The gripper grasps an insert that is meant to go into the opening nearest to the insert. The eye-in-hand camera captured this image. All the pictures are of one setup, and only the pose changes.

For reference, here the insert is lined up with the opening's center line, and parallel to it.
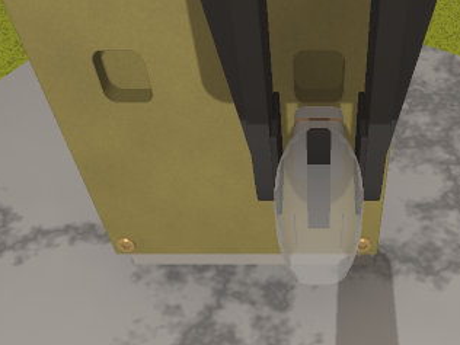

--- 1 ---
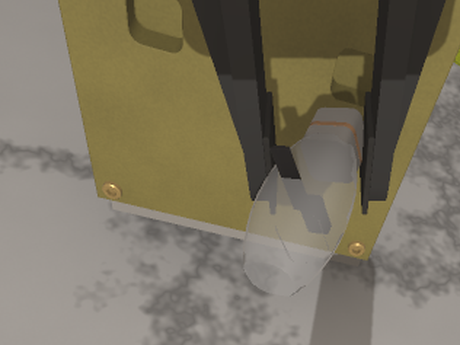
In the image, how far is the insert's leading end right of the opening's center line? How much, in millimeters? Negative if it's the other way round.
-2.3
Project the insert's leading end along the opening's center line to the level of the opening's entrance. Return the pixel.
[349, 76]

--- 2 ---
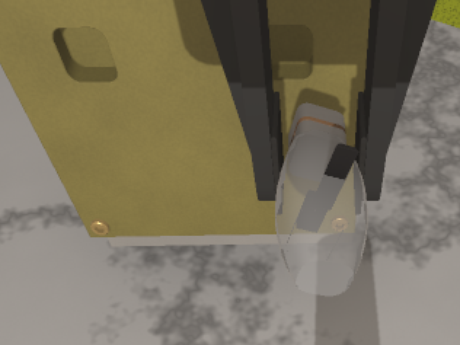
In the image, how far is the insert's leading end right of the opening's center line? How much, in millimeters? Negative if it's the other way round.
+6.6
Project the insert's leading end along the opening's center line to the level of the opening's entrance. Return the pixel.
[313, 64]
